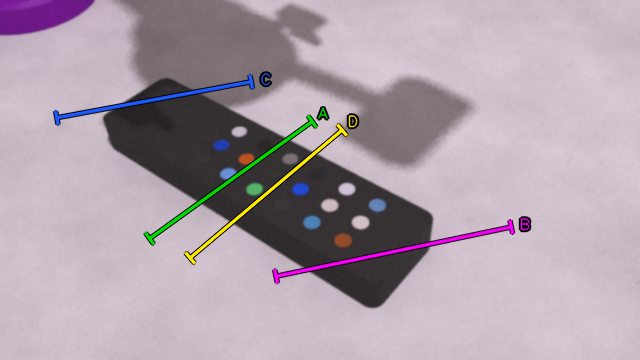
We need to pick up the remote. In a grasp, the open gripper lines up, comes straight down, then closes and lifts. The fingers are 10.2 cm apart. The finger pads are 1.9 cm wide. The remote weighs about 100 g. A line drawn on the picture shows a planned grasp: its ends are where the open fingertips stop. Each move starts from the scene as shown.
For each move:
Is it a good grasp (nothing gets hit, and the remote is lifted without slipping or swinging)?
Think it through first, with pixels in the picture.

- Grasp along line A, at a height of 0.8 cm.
Open fingertips: (149, 238) and (312, 121)
Way in: clear.
The fingers overlap it by 1.0 cm from their tips.
Width at the pads: 4.4 cm
Once gripped, the pads press on it head-on.
Weight: about 100 g
Center of mass: (255, 177), 0.7 cm horizontally from the middle of where it's gripped
The pads can hold that.
Answer: Yes

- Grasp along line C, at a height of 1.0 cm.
Open fingertips: (56, 117) and (251, 81)
Way in: clear.
The fingers overlap it by 0.8 cm from their tips.
They meet a corner or a slope.
That's too steep for friction to hold.
Answer: No

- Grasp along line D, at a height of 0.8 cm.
Open fingertips: (190, 257) and (342, 130)
Way in: clear.
The fingers overlap it by 1.0 cm from their tips.
Width at the pads: 4.4 cm
Once gripped, the pads press on it head-on.
Weight: about 100 g
Center of mass: (255, 177), 1.1 cm horizontally from the middle of where it's gripped
The pads can hold that.
Answer: Yes
